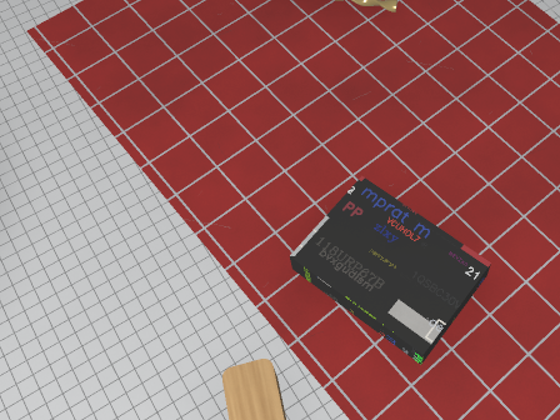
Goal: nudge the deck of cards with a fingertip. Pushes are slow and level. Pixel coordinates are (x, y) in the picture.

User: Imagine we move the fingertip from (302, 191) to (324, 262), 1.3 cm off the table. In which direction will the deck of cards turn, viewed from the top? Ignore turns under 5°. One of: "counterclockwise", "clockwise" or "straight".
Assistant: counterclockwise
